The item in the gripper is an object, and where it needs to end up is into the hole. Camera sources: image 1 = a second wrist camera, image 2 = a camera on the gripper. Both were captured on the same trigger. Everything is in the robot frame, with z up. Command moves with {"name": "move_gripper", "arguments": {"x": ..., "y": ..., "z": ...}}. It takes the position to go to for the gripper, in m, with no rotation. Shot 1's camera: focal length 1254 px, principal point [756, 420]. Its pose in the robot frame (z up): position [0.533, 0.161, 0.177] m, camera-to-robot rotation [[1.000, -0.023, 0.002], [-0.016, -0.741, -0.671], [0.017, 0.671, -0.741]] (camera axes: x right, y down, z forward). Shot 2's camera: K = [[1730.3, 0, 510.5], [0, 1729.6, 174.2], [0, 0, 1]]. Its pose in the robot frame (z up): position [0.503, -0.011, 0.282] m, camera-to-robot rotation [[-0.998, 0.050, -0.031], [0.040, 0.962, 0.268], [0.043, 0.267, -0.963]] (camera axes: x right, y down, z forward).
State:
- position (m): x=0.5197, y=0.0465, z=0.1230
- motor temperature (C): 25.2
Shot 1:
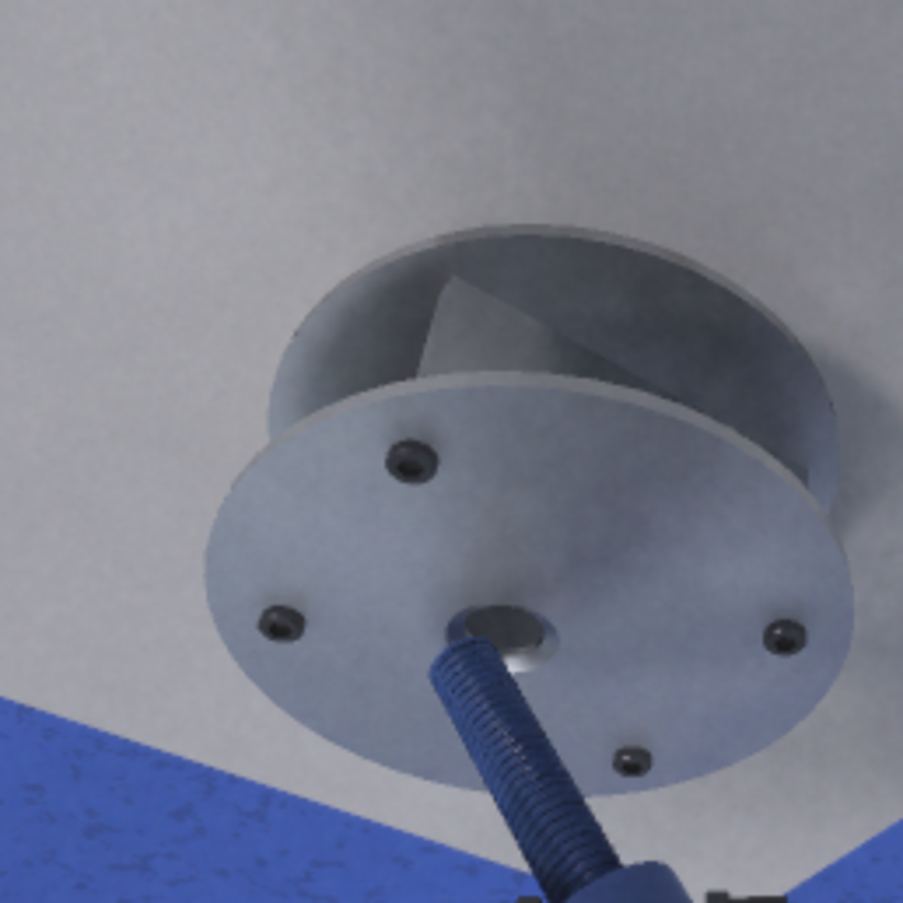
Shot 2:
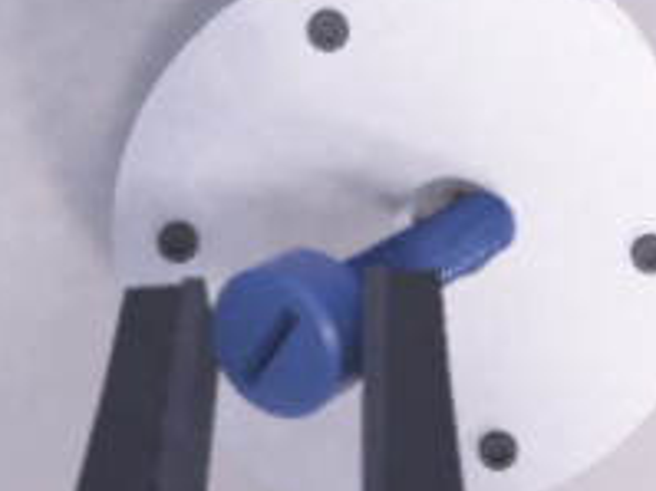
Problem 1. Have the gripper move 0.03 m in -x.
{"name": "move_gripper", "arguments": {"x": 0.4897, "y": 0.0465, "z": 0.1230}}
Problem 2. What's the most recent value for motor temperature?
25.2 C
